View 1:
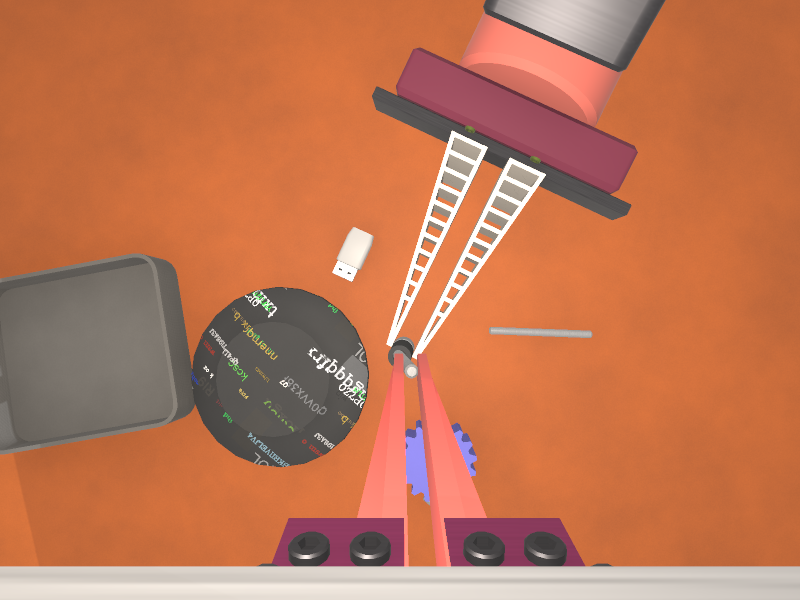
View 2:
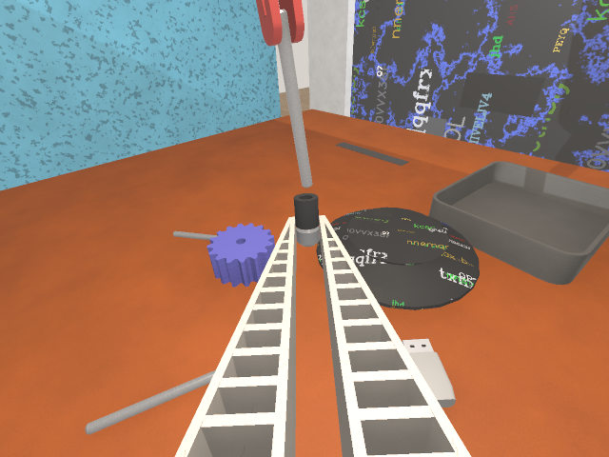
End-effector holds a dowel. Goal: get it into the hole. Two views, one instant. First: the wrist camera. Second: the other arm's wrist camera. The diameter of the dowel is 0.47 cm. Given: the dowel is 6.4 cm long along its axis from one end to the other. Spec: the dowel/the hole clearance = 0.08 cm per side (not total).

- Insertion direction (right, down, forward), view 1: [0.10, -0.11, 0.99]
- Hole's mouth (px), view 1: (399, 356)
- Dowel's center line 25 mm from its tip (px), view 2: (298, 130)
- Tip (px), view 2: (307, 186)

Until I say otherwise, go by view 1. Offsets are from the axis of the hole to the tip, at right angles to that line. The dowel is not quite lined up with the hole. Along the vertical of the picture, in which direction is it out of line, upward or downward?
Upward

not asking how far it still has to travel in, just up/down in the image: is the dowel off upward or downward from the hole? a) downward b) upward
b
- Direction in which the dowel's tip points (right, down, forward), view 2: [0.15, 0.80, 0.58]
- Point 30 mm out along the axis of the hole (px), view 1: (392, 373)

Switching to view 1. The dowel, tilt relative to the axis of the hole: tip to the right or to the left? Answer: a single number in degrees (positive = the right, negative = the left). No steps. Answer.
-10

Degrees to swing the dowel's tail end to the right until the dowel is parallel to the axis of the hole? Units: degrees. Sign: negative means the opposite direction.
-10
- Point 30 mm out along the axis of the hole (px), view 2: (302, 128)
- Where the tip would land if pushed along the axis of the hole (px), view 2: (308, 198)
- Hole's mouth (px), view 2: (305, 197)
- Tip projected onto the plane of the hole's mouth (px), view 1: (399, 352)

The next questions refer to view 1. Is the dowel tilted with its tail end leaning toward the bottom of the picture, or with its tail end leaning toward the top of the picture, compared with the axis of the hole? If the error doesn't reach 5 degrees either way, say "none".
Up

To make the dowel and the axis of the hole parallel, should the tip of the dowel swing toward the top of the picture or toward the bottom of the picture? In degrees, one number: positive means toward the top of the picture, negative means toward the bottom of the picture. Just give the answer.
8
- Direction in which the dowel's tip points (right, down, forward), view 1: [-0.07, 0.03, 1.00]
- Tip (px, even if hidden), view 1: (398, 354)
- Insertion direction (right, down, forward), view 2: [0.05, 0.91, 0.42]
